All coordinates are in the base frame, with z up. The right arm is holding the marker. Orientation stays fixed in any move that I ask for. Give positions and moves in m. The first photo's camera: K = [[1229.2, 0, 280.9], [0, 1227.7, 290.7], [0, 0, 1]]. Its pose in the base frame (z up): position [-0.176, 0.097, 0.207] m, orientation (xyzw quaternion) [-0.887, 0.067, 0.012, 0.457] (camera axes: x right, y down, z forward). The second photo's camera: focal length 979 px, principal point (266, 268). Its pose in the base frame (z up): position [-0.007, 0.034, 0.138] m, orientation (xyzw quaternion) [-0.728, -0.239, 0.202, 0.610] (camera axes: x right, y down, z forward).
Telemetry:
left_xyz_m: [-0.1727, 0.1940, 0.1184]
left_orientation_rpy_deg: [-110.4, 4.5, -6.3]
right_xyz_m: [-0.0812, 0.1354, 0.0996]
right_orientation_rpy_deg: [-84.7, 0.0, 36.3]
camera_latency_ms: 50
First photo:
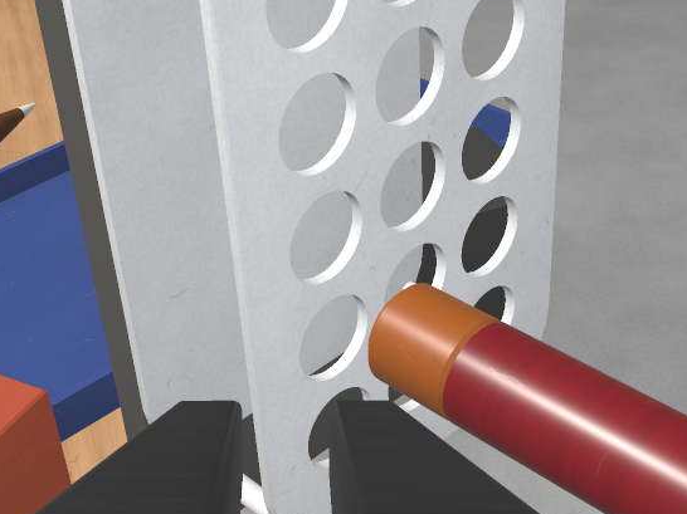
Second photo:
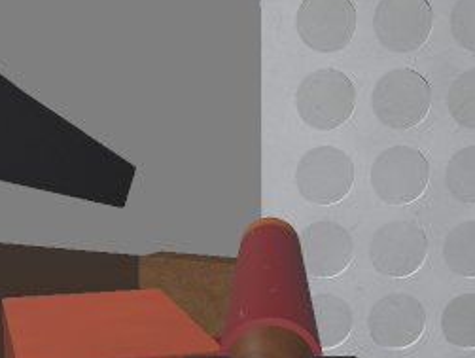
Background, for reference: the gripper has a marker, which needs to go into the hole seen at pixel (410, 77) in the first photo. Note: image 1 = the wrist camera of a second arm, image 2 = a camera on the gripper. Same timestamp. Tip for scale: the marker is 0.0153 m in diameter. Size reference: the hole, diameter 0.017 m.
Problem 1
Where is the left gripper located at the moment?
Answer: [-0.1727, 0.1940, 0.1184]
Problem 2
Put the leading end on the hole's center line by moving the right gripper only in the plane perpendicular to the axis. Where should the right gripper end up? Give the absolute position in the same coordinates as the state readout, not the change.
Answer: [-0.0513, 0.1574, 0.1150]
